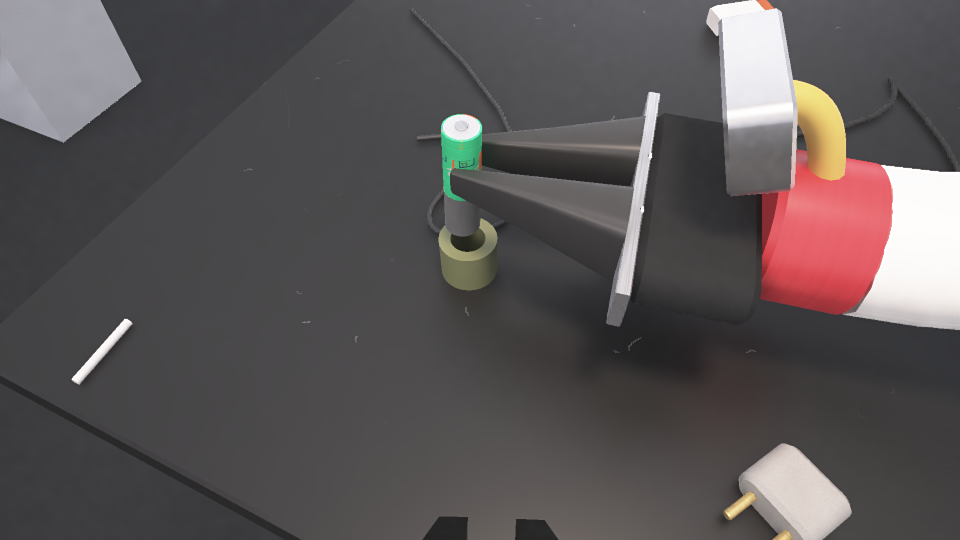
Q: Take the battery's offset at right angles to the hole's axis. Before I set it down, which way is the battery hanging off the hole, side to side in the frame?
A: Left
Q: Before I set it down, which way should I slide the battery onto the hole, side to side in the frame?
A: Right
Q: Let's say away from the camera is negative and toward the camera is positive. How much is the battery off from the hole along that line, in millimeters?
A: -2.9 mm
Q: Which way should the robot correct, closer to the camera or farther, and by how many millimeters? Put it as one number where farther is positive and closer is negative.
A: -2.9 mm
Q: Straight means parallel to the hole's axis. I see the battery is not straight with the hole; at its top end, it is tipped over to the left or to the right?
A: It is tipped to the right.
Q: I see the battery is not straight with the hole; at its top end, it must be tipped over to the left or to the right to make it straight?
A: It must be tipped to the left.
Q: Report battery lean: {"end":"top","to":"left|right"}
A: {"end":"top","to":"right"}
